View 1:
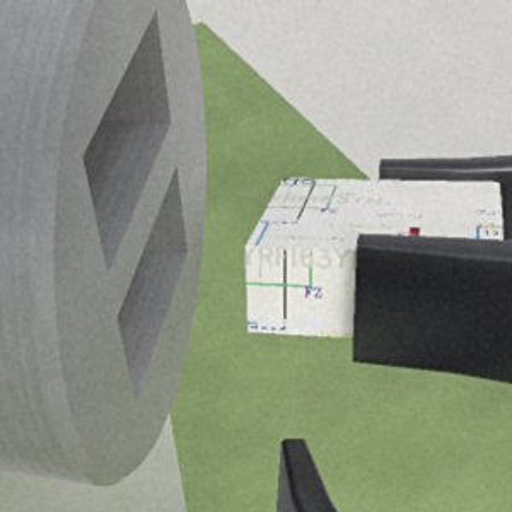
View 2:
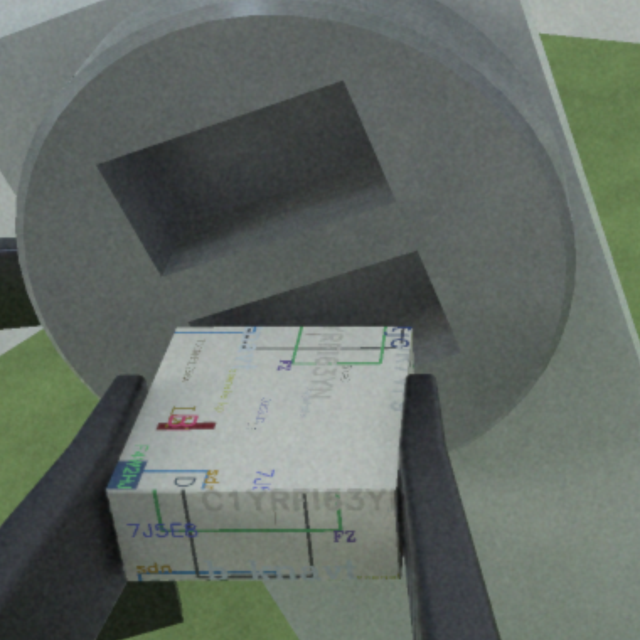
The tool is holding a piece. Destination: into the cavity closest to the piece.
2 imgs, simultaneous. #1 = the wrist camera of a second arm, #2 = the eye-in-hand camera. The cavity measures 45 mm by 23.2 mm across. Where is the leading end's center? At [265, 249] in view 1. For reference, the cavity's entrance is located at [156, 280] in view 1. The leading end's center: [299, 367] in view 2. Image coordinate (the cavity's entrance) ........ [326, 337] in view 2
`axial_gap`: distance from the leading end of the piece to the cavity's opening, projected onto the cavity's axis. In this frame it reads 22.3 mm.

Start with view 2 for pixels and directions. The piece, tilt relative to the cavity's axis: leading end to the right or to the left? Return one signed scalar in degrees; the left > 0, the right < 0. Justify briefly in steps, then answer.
Leading end at [299, 367]
30 mm back along its center line: [270, 482]
If it were straight, that would be at [273, 488]
The difference has a component of 3.5 px to the left
At about 7.09 px/mm, that's 3.5 / 7.09 = 0.5 mm
Its tail end leans asin(0.5 / 30) = 1° that way, so its leading end points to the right
Answer: -1
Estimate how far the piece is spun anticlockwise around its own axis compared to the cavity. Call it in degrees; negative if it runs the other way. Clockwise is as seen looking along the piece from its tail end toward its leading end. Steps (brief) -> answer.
Across its leading end, its midline runs from [184, 368] to [413, 367]
Matched to the cavity, that would run from [195, 398] to [406, 335]
So it's rolled about 19° clockwise
Answer: -19
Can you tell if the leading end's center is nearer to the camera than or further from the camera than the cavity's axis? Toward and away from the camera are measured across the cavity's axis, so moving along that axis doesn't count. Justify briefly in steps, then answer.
View 2: leading end at [299, 367], cavity at [326, 337]
View 1: leading end at [265, 249], cavity at [156, 280]
Let g be the gap along the axis, d the offset away from view 2's camera, and s the offset to the right in view 2
s ≈ -3.6 mm
In view 2 it looks 5.7 mm out along the axis: 0.56 g + 0.83 d + 0.01 s = 5.7
In view 1 it looks 20.1 mm out along the axis: 0.96 g + 0.05 d + 0.26 s = 20.1
Solving: g = 22.3 mm, d = -8.2 mm
Answer: Nearer
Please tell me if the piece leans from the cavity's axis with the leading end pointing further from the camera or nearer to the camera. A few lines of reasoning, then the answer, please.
Leading end at [299, 367]
30 mm back along its center line: [270, 482]
If it were straight, that would be at [273, 488]
The difference has a component of 5.5 px nearer to the camera
At about 5.28 px/mm, that's 5.5 / 5.28 = 1.0 mm
Its tail end leans asin(1.0 / 30) = 2° that way, so its leading end points further from the camera
Answer: Further
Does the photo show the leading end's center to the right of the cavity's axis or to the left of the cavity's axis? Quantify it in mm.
3.6 mm left
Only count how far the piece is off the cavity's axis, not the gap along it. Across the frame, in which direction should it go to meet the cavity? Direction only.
right
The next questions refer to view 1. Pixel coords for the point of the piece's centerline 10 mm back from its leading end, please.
[318, 251]
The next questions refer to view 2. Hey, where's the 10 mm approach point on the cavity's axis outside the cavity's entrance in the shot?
[320, 368]
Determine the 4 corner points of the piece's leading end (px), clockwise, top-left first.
[177, 326], [412, 325], [415, 407], [190, 408]
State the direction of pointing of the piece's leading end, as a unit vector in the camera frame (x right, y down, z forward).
[-0.01, -0.52, 0.85]
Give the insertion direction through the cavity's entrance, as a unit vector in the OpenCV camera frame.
[-0.01, -0.55, 0.83]
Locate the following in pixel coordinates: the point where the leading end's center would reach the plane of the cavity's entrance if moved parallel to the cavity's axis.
[314, 296]
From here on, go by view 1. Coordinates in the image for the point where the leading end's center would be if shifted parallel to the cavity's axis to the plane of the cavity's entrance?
[152, 241]
